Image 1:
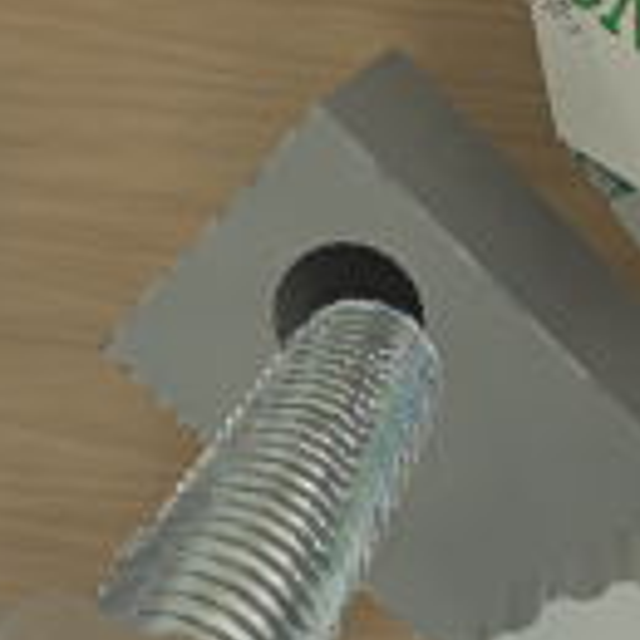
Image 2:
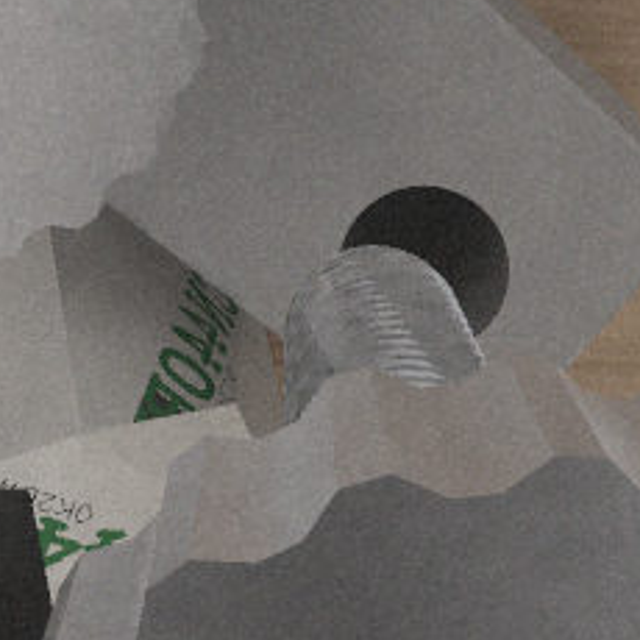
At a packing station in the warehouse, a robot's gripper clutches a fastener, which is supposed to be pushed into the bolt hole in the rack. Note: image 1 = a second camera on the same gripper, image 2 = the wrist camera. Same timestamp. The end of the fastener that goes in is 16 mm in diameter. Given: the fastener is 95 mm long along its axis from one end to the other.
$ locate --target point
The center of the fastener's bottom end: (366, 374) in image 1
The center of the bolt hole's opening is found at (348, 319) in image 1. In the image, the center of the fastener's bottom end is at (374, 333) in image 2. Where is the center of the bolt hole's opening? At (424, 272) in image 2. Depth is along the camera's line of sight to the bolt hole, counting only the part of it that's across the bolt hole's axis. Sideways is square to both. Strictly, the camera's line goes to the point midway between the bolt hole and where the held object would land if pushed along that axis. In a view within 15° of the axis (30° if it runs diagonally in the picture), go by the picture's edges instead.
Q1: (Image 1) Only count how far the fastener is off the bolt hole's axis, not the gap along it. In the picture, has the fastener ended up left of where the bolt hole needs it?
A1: No
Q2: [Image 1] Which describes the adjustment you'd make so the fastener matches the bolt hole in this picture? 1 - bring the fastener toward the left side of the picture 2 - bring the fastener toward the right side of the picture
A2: 1
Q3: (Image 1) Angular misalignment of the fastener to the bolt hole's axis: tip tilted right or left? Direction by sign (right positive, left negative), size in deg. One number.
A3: 1
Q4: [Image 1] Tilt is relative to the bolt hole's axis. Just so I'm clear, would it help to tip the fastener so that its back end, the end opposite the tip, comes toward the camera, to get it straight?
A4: Yes
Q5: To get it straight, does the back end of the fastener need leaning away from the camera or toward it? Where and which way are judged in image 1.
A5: Toward the camera
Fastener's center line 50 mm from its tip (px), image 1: (223, 615)
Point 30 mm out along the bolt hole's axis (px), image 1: (296, 402)
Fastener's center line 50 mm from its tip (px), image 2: (419, 533)
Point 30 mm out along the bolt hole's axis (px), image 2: (435, 371)
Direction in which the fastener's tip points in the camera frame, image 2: [-0.14, -0.40, 0.91]
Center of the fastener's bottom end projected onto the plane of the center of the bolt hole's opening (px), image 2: (373, 272)
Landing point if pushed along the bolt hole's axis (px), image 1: (393, 323)
